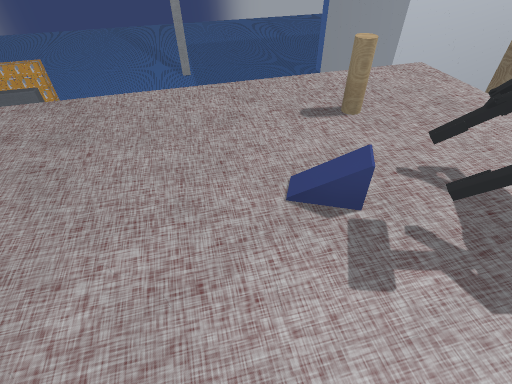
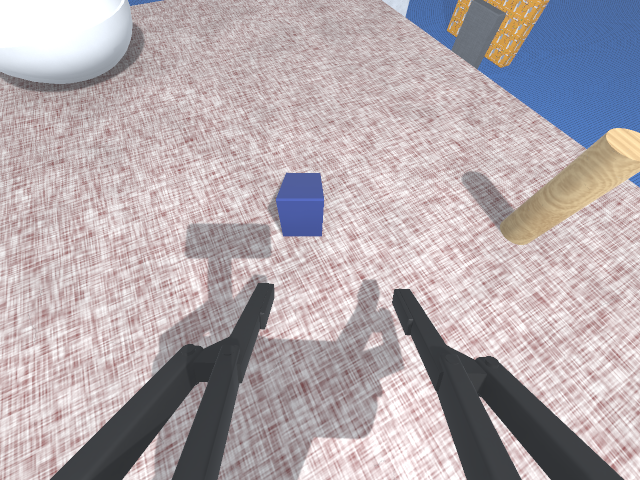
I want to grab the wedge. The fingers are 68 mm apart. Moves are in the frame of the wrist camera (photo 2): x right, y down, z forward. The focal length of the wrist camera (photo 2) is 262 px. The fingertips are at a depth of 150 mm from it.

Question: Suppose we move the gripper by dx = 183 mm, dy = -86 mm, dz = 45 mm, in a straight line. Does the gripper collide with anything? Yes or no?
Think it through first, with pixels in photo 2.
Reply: Path of the gripper's tip: (333, 293) to (575, 165)
Height above the table: 33 mm to 39 mm
After 113 mm, a finger hits the cylinder at (547, 211).
Answer: Yes
